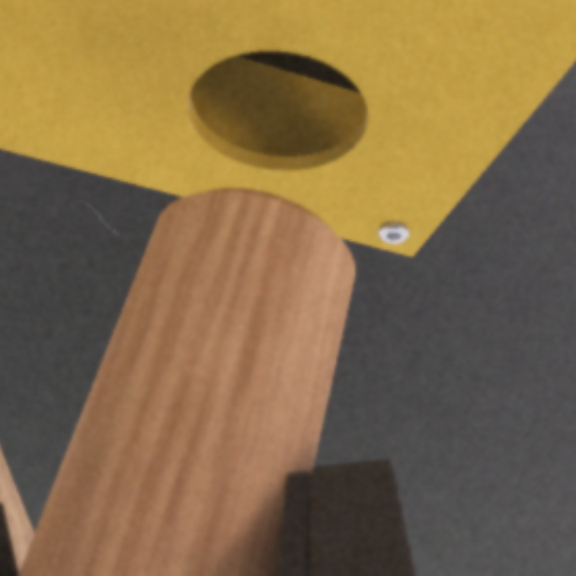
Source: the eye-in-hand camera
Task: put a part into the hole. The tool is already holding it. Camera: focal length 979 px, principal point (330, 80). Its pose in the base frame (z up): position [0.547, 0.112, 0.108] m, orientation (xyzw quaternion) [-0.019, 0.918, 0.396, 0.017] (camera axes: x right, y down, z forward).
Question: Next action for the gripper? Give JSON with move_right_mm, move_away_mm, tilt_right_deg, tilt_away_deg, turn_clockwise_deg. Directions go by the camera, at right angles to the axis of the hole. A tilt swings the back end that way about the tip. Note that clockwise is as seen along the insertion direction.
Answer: {"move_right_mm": 0.5, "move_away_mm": 0.7, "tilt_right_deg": 9, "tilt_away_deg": -2, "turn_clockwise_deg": 0}
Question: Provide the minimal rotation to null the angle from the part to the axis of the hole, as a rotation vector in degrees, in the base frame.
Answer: [1, -9, 0]
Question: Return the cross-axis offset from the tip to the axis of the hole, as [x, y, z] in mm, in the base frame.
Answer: [-0.4, 0.8, 0.0]
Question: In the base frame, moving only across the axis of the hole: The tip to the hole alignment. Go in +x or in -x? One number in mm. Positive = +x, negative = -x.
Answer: -0.4
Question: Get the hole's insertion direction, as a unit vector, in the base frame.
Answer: [0.00, 0.00, -1.00]
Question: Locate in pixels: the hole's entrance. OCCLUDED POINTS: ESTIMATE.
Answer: (277, 114)
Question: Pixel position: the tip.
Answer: (259, 239)
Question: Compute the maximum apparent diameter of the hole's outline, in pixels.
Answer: 181
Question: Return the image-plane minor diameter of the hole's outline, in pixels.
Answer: 119
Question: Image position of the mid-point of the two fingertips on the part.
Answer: (156, 548)
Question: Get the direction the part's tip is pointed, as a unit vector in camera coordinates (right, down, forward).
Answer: [0.20, -0.72, 0.67]
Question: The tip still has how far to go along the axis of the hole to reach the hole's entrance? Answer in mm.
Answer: 19.6 mm
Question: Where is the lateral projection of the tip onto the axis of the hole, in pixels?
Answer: (263, 243)
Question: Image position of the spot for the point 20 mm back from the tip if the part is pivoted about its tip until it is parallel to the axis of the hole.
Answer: (240, 406)
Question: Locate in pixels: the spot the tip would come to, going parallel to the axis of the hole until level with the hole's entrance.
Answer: (274, 110)
